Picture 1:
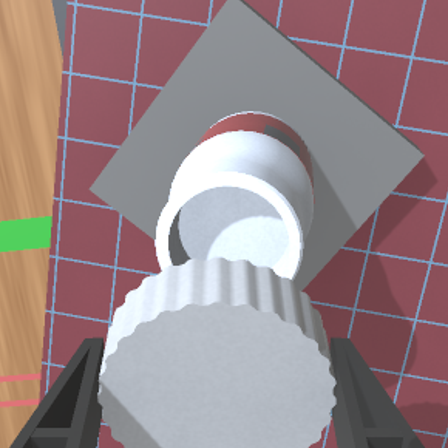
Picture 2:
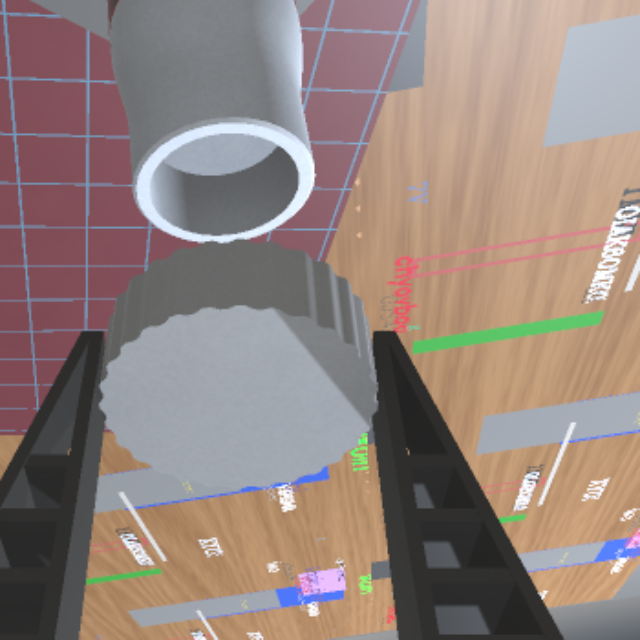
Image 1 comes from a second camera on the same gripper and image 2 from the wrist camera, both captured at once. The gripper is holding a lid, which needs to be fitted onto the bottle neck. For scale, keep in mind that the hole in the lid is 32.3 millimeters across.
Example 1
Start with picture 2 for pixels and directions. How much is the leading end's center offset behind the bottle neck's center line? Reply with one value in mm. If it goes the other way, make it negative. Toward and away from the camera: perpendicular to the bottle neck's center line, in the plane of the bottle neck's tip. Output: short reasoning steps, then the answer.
Picture 2: leading end at [238, 340], bottle neck at [224, 187]
Picture 1: leading end at [217, 351], bottle neck at [228, 246]
Let g be the gap along the axis, d the offset away from picture 2's camera, and s the offset to the right in picture 2
s ≈ -0.9 mm
In picture 2 it looks 21.4 mm out along the axis: 0.75 g + 0.66 d = 21.4
In picture 1 it looks 17.4 mm out along the axis: 0.31 g - 0.89 d + 0.33 s = 17.4
Solving: g = 35.2 mm, d = -7.6 mm
=> -7.6
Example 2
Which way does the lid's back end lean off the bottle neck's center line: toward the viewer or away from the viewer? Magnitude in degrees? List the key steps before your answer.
If it were straight, the lid would be seen about 58° from end-on
It's seen about 45° from end-on
Its back end leans 58 - 45 = 13° toward the viewer, so its leading end points away from the viewer
=> 13 deg toward
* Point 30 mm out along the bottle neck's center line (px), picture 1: [212, 297]
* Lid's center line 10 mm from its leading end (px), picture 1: [217, 390]
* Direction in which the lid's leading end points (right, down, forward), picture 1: [0.00, -0.55, 0.84]
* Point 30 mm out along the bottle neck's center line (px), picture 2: [244, 337]
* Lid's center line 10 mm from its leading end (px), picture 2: [238, 393]
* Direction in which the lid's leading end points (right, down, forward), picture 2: [0.00, -0.72, 0.69]
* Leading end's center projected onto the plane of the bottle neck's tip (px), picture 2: [215, 157]
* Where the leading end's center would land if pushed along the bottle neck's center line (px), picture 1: [234, 280]
